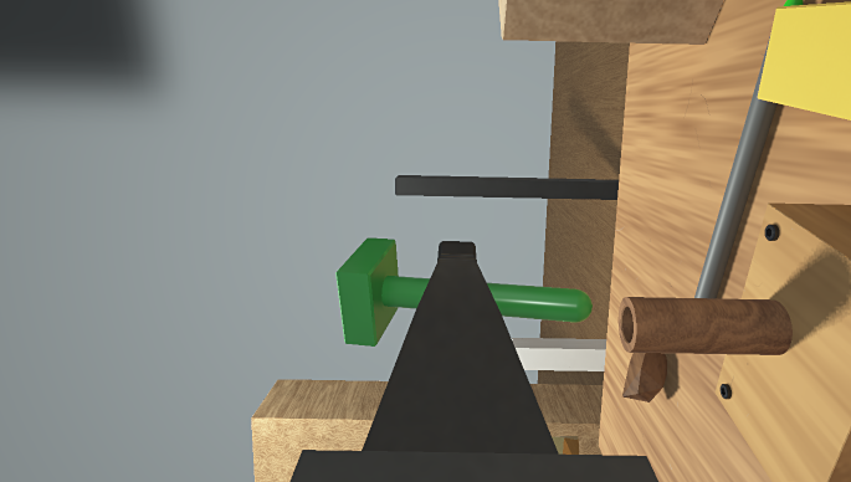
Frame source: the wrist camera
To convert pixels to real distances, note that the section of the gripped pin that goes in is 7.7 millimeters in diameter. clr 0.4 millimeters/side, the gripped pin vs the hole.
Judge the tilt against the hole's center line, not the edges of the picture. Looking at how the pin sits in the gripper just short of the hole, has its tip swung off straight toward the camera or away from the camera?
Its tip has swung 11° toward the camera.
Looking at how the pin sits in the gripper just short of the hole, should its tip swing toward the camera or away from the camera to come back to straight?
Its tip should swing 11° away from the camera.
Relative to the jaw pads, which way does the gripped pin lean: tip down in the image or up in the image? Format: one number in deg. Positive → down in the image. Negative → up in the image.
-2
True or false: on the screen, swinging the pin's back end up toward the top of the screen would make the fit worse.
True
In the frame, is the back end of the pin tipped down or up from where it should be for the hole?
up
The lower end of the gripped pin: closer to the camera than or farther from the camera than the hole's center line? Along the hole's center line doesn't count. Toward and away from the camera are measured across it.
Closer
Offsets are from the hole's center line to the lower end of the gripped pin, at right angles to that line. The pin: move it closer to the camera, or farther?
Farther
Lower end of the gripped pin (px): (592, 306)
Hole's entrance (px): (626, 324)
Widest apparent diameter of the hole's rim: 36 px
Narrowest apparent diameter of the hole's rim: 12 px
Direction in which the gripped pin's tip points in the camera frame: [0.98, 0.04, -0.20]
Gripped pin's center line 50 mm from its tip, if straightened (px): (375, 302)
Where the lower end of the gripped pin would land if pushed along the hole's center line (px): (634, 307)
